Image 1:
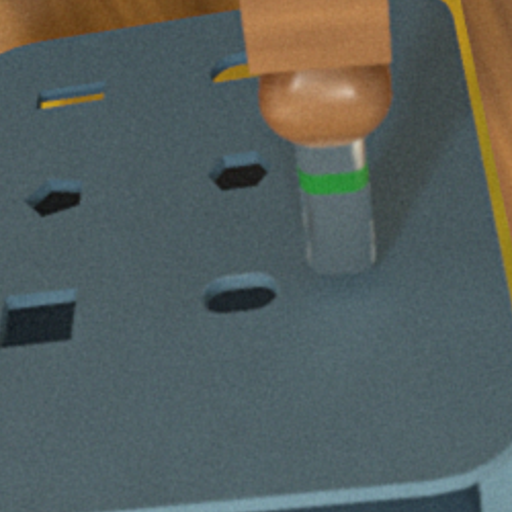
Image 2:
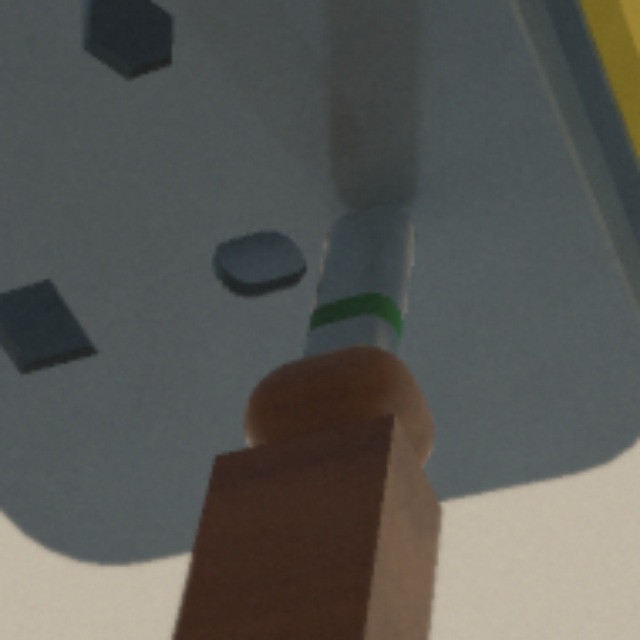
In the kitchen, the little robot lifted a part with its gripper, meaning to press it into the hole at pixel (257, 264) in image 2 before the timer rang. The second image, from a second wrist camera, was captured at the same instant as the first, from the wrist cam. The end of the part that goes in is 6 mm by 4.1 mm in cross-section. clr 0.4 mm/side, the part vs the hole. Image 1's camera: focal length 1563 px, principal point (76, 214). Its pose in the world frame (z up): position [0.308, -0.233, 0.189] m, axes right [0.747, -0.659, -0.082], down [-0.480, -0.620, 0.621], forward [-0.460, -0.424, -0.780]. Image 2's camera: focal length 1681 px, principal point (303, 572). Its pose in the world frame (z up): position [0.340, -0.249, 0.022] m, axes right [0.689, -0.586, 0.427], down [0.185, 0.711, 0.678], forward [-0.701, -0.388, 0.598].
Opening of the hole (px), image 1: (239, 293)
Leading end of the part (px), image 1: (342, 259)
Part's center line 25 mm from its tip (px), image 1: (319, 35)
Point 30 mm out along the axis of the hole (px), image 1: (177, 22)
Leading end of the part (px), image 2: (372, 233)
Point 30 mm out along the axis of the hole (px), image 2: (151, 560)
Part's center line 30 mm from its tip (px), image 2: (318, 549)
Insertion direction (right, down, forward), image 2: [0.20, -0.72, 0.67]
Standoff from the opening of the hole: 2 mm
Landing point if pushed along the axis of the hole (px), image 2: (376, 218)
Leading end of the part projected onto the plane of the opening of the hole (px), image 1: (344, 273)
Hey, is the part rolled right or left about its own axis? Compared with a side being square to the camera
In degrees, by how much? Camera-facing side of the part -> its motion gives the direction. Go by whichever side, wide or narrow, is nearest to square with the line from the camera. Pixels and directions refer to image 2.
Left, 30 degrees
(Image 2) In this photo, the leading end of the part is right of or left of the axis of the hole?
Right
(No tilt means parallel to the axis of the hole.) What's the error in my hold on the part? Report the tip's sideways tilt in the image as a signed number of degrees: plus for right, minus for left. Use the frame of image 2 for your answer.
-4°
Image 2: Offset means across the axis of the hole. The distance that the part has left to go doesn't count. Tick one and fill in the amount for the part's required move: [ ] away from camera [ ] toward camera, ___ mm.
Away from camera, 7 mm
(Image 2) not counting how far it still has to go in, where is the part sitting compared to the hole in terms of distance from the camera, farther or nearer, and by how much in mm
nearer, 7 mm
